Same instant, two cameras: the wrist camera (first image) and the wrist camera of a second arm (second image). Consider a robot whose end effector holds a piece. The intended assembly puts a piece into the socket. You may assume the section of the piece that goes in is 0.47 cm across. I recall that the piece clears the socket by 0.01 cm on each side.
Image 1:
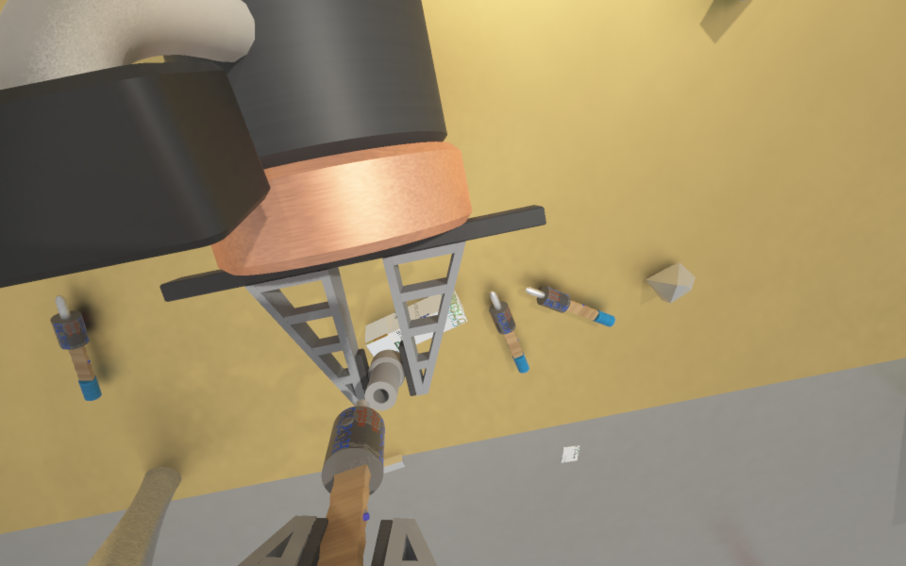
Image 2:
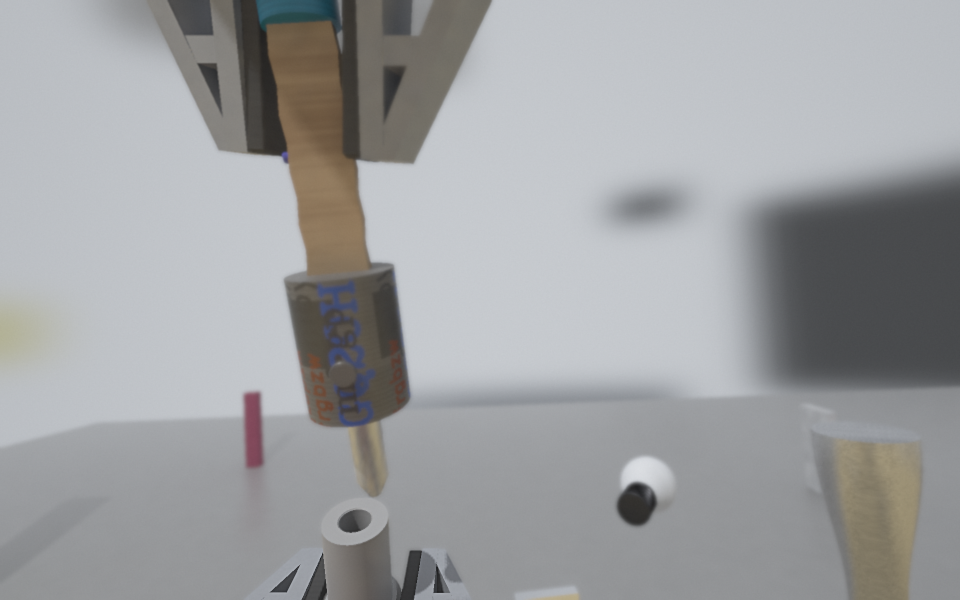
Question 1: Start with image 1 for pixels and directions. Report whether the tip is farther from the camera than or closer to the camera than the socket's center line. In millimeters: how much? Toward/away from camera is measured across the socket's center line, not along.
Closer, 0.4 mm
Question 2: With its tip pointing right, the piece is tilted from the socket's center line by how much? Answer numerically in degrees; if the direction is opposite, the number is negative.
-6
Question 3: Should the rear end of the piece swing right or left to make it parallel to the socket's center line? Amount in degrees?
Left, 6°
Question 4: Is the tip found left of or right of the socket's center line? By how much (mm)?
Left, 4.8 mm
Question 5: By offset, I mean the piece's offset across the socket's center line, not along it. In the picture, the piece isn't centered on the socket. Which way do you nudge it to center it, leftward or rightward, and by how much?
Rightward, 4.8 mm
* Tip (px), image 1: [362, 402]
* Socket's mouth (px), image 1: [380, 396]
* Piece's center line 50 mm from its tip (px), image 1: [344, 537]
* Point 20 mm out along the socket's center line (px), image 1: [371, 431]
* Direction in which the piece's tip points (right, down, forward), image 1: [-0.13, -0.24, 0.96]
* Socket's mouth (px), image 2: [355, 519]
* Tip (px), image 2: [375, 492]
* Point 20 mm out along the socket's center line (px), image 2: [346, 401]
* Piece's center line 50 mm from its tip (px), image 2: [317, 126]
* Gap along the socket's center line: 6.9 mm
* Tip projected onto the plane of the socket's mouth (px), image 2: [377, 532]
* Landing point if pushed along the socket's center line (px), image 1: [366, 391]
